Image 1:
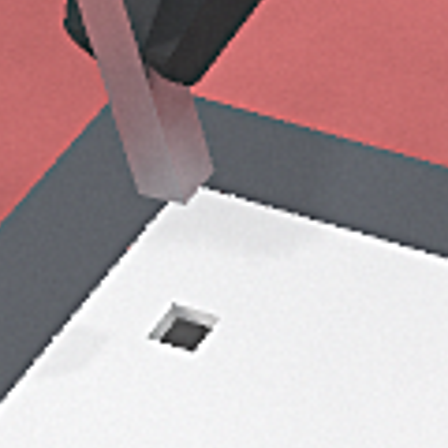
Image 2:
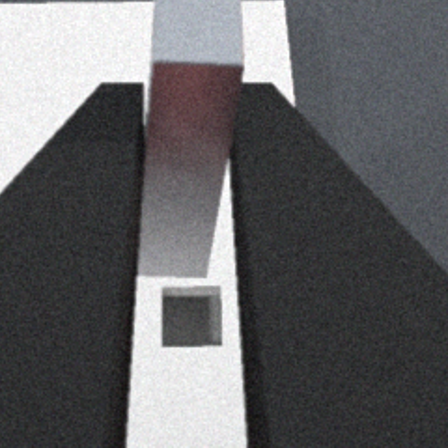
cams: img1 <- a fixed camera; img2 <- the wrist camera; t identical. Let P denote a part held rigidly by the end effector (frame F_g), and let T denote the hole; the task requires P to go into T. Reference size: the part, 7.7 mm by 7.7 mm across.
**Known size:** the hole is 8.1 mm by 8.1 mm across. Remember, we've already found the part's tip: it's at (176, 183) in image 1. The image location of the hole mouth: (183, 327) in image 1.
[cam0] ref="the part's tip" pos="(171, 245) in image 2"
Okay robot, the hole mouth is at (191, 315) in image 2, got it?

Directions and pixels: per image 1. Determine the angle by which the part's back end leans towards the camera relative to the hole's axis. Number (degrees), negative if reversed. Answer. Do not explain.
-2
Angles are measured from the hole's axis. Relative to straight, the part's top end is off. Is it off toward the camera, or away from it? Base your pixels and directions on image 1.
away
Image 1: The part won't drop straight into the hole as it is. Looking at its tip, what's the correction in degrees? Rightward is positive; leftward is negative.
-3°
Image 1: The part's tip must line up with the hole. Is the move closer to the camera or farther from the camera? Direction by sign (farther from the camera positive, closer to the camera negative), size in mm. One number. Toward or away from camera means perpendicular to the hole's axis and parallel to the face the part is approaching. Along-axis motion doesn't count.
-0.8
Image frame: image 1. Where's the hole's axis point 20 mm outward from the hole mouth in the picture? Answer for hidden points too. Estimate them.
(158, 224)
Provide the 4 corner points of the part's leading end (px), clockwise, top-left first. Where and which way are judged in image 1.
(168, 161), (214, 172), (185, 206), (139, 194)
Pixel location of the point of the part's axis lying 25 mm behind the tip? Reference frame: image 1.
(132, 37)
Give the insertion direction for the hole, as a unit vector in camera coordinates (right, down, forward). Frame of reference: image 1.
[0.01, 0.62, 0.78]
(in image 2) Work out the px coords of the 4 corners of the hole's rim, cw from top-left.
(161, 286), (221, 285), (223, 346), (161, 347)
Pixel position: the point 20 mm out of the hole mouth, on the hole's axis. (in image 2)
(192, 244)
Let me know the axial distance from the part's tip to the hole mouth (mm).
26.0 mm
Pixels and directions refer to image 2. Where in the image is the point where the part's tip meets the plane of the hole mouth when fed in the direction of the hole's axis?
(174, 339)
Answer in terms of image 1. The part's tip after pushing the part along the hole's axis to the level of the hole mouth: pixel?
(208, 318)
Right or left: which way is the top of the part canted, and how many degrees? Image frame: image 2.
Right, 4 degrees
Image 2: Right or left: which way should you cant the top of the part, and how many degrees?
Left, 4 degrees
